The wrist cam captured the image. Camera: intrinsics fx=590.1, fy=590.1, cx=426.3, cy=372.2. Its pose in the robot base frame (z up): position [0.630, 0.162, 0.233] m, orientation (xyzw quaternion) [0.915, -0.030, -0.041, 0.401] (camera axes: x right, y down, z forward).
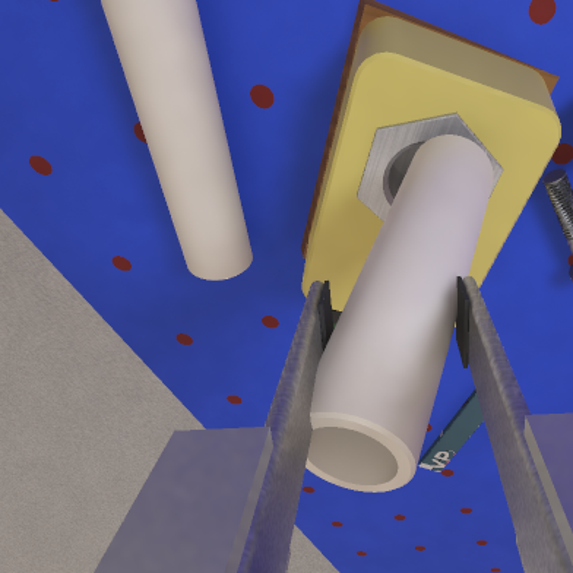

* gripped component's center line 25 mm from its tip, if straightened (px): (456, 217)
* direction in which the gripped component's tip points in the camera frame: [0.21, -0.73, 0.65]

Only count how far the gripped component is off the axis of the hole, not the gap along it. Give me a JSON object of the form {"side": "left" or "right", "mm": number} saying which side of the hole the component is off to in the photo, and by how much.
{"side": "right", "mm": 8.5}

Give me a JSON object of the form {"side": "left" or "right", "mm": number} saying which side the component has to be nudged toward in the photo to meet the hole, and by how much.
{"side": "left", "mm": 8.5}

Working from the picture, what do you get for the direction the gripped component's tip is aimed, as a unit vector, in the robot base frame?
[0.16, 0.00, -0.99]
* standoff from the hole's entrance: 5.4 mm

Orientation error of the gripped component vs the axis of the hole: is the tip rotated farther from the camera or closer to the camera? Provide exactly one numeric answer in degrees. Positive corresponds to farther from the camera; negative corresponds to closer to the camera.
2.5
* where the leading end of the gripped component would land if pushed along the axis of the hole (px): (451, 167)
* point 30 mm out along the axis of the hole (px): (432, 234)

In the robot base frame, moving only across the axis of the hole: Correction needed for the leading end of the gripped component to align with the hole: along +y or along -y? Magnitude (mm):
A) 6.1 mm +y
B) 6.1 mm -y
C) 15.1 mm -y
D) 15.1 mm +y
B

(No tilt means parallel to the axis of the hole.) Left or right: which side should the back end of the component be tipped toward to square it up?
Right

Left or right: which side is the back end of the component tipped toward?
Left
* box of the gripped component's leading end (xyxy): [411, 134, 493, 211]

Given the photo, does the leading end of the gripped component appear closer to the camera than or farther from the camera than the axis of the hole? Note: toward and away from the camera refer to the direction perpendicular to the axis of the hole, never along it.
closer

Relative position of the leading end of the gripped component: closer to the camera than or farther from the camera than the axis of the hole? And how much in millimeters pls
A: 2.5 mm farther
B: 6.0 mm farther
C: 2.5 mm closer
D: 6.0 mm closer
D
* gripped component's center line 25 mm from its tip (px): (437, 214)

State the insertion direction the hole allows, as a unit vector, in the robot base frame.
[-0.08, 0.04, -1.00]
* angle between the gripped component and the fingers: 25.9°
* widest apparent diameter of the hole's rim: 81 px
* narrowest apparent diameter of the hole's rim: 72 px
